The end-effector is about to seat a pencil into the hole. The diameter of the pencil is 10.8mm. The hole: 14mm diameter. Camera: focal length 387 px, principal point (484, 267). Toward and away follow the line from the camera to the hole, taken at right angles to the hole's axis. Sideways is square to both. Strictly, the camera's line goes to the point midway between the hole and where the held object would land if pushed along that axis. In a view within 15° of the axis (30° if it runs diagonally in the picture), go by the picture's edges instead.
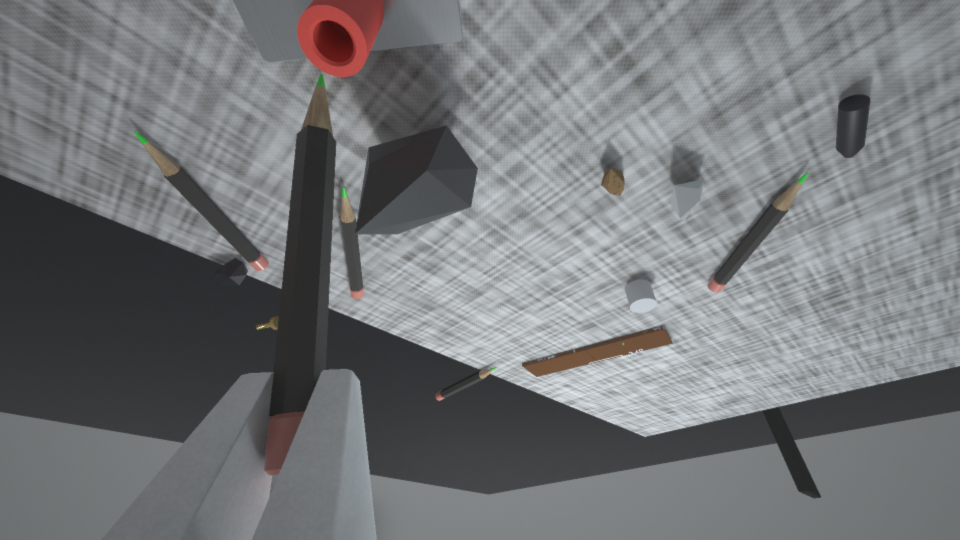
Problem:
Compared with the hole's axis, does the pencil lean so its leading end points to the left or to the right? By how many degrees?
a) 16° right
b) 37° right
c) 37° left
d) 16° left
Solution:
d

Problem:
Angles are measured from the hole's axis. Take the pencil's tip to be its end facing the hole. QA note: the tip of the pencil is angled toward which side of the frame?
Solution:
Left

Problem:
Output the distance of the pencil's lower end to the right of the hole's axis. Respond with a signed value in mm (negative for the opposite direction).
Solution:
+1.8

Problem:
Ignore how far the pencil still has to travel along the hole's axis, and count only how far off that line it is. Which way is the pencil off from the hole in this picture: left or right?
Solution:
right

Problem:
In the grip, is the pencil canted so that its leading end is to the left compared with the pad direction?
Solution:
yes

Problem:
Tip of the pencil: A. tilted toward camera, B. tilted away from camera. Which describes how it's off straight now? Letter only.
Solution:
A

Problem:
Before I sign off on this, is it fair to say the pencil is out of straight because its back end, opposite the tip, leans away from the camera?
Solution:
Yes
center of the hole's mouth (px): (332, 43)
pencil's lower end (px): (321, 75)
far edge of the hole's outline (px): (324, 58)

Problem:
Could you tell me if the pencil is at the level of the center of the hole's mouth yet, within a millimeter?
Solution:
no
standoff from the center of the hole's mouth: 22.5 mm
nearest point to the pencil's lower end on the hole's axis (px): (315, 72)
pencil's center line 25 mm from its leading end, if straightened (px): (297, 116)
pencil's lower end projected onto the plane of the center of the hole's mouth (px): (338, 45)
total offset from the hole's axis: 1.9 mm
